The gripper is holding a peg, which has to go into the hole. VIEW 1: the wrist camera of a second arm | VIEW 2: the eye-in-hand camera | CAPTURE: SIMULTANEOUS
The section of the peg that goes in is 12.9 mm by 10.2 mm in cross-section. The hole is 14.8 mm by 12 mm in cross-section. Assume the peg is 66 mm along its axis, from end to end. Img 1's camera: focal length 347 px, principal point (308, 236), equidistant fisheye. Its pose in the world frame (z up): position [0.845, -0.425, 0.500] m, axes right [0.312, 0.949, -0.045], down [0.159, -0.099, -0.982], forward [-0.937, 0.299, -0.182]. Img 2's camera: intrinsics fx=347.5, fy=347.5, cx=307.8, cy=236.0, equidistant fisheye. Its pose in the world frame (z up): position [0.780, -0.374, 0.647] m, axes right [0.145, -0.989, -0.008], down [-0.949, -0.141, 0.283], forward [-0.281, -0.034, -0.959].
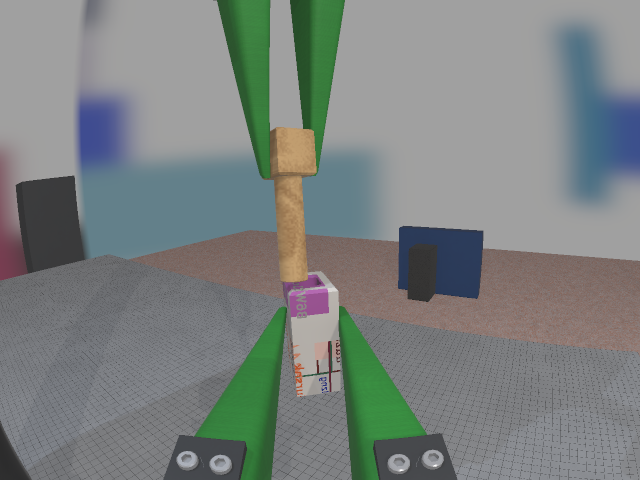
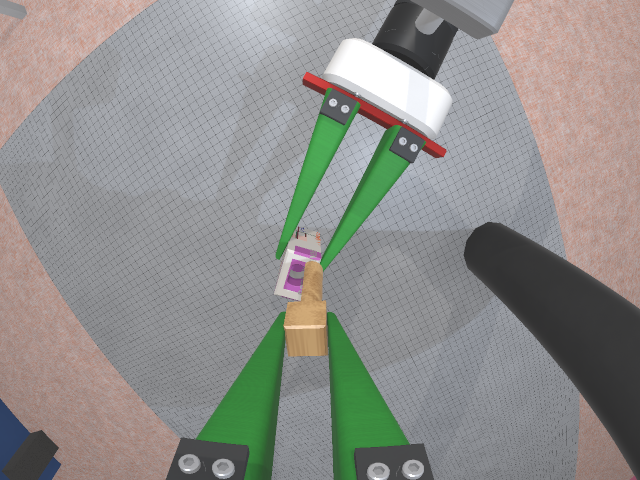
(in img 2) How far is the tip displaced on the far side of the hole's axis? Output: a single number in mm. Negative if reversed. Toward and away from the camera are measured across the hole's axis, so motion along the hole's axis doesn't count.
-6
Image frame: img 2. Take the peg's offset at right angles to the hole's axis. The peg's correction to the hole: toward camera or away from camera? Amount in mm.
Away from camera, 6 mm.
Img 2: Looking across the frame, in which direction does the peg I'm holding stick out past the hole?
To the right.
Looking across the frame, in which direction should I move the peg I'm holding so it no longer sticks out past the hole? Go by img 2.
To the left.
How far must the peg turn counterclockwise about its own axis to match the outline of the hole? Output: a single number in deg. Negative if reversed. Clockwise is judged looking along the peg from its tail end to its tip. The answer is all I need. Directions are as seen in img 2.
-21
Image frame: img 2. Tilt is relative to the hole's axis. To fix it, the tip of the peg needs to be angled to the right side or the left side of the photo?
It needs to be angled to the left side.
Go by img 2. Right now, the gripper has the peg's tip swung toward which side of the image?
Right
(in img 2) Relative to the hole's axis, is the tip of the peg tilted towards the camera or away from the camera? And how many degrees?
Towards, 6°
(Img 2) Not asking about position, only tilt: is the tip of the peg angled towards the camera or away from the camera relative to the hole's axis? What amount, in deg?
Towards, 6°
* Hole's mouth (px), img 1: (309, 281)
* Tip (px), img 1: (294, 279)
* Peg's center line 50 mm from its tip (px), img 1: (287, 167)
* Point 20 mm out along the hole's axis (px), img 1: (307, 239)
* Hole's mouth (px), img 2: (296, 275)
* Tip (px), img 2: (312, 270)
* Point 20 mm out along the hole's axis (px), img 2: (295, 290)
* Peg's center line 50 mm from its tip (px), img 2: (307, 321)
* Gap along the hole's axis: 4 mm
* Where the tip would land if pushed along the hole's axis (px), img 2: (312, 268)
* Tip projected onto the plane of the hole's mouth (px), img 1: (295, 287)
